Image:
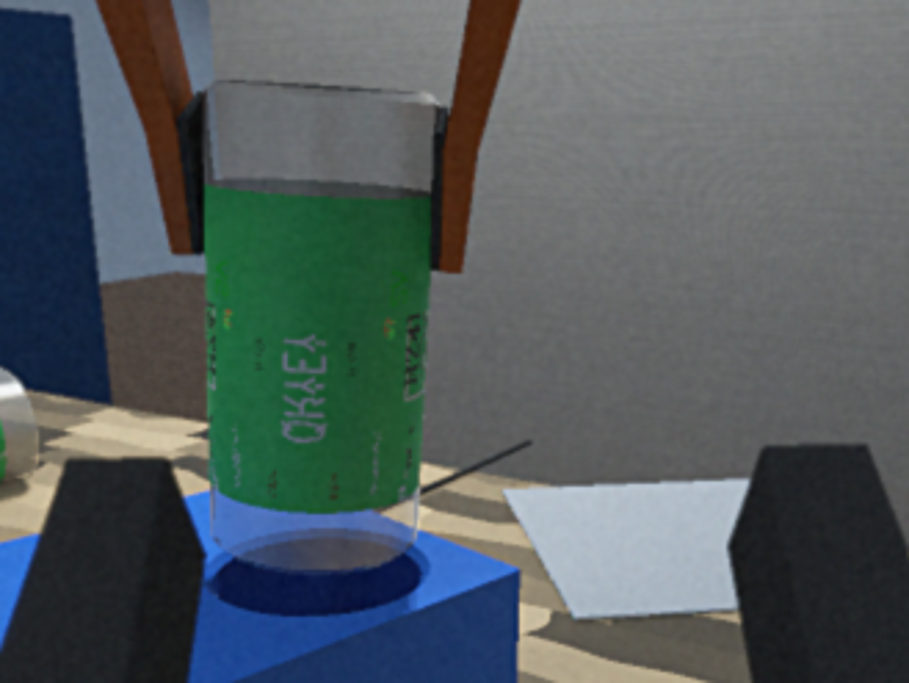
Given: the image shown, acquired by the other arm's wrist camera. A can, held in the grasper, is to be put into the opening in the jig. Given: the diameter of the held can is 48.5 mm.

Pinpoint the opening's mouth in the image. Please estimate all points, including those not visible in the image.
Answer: [317, 568]
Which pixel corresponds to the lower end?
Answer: [314, 536]
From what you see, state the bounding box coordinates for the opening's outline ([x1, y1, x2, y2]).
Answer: [212, 531, 421, 612]
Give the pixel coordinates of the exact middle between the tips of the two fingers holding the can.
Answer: [321, 247]
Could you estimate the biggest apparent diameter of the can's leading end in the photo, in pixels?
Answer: 188 px
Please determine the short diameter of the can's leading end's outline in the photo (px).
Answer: 70 px
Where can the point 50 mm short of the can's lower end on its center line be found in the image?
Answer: [318, 326]
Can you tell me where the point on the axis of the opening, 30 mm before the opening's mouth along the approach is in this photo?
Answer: [312, 447]
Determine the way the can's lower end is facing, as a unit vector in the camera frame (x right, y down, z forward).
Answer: [-0.06, 0.94, 0.34]
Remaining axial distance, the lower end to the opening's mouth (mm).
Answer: 8.1 mm
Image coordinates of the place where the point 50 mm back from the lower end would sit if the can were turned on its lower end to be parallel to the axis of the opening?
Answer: [305, 326]
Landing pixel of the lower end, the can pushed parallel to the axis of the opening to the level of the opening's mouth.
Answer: [316, 568]
